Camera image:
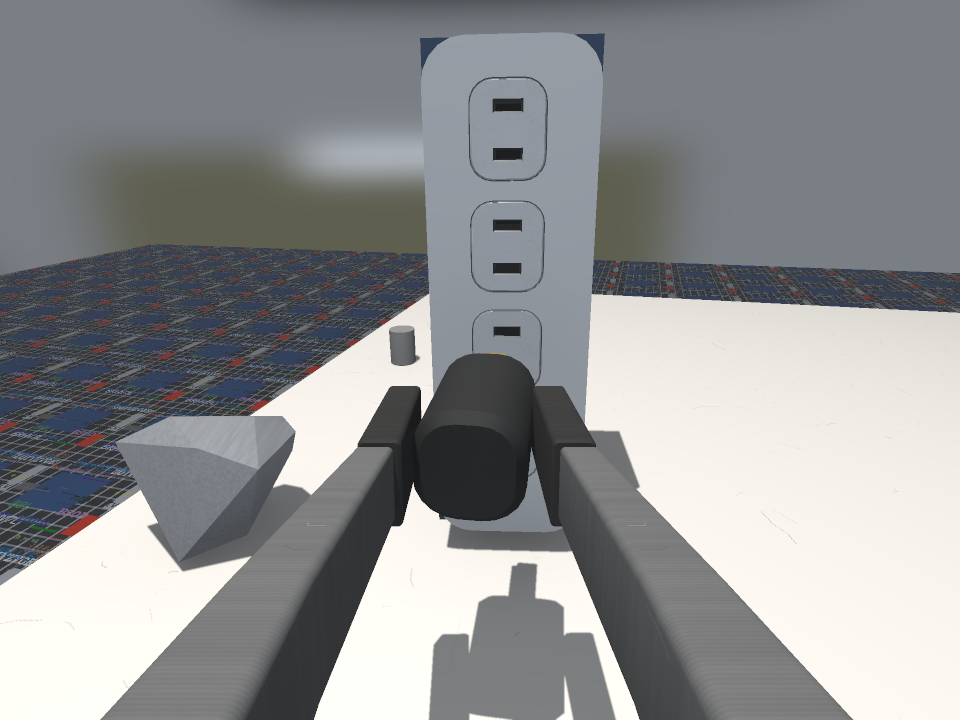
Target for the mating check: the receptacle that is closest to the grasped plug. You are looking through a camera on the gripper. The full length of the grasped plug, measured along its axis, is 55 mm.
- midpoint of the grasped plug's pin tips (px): (495, 375)
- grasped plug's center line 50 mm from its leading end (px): (470, 461)
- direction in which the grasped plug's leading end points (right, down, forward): [0.14, -0.34, 0.93]
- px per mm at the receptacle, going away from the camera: 3.0
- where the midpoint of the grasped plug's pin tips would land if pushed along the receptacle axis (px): (496, 358)
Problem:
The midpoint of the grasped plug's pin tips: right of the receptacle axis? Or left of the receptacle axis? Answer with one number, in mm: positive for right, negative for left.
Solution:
-3
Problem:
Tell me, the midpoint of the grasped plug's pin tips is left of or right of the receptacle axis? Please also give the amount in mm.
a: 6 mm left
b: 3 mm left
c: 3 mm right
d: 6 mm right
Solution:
b
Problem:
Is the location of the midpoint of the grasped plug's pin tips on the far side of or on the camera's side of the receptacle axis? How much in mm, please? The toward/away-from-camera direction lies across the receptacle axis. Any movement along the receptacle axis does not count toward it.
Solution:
far side, 2 mm
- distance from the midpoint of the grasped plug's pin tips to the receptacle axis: 4 mm
